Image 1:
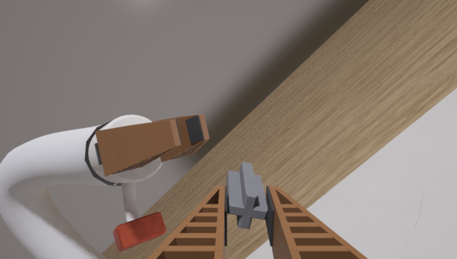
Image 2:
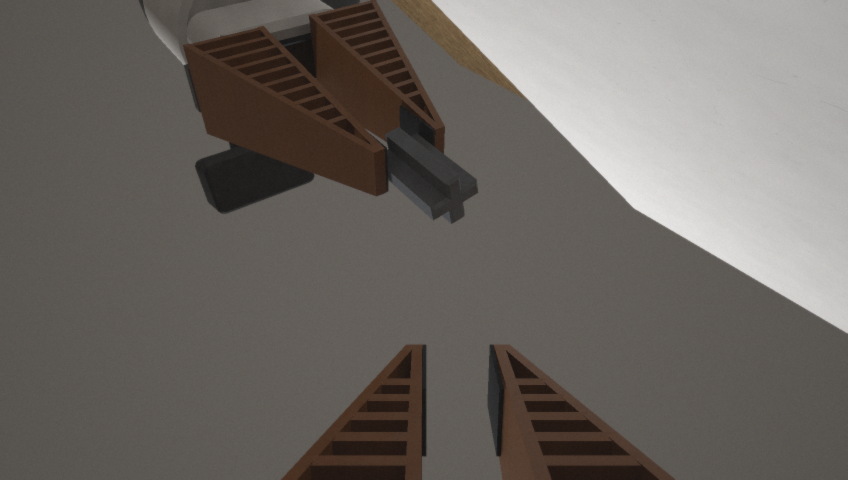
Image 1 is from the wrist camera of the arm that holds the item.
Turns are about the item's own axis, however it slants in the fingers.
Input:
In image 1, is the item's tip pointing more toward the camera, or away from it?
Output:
away
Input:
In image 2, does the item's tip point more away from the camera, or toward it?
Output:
toward
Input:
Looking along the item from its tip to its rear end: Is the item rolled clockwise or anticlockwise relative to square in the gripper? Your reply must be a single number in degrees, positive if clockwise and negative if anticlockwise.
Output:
-11
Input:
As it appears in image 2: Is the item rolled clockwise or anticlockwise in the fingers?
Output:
anticlockwise
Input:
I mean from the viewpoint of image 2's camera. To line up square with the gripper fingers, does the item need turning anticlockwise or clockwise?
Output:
clockwise
